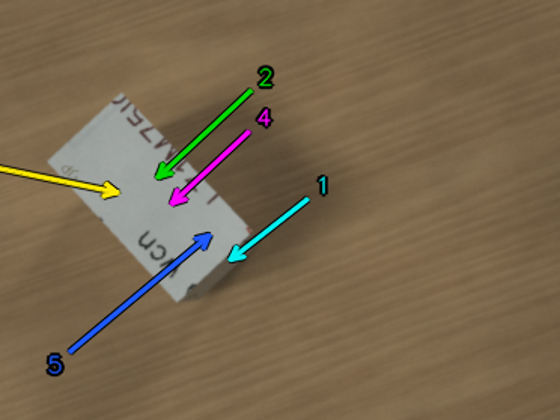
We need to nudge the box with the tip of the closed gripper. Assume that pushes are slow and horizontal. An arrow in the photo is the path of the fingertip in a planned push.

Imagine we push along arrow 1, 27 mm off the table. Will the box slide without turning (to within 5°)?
No
